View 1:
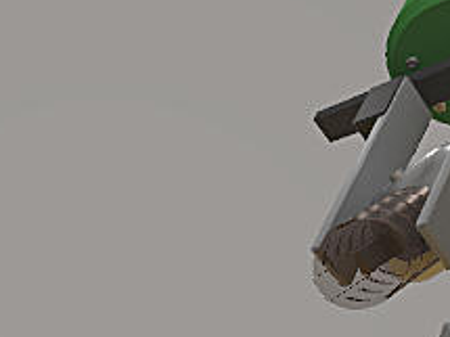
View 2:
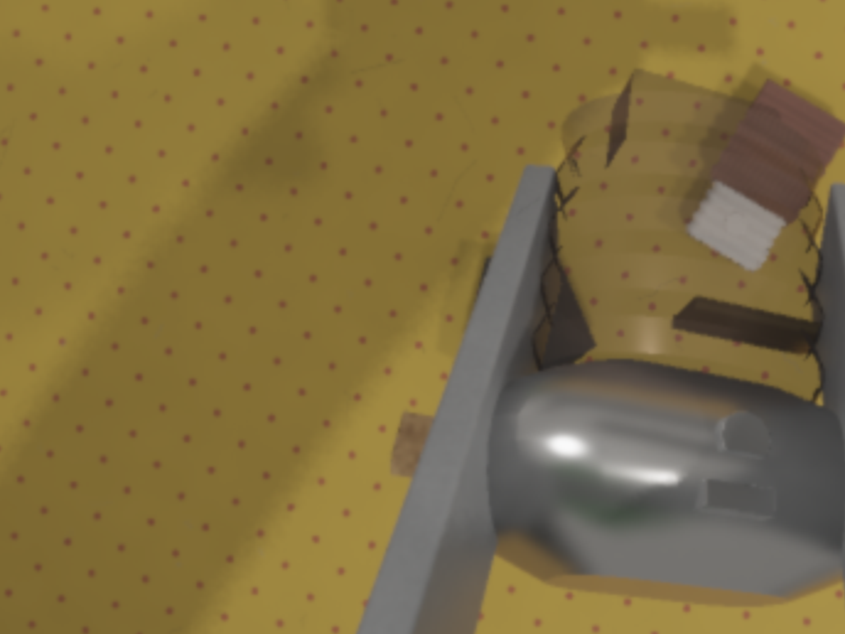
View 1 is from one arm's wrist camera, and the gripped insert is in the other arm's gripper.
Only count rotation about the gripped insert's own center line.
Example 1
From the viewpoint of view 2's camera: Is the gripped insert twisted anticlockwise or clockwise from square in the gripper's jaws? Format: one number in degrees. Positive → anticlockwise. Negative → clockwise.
-20.6
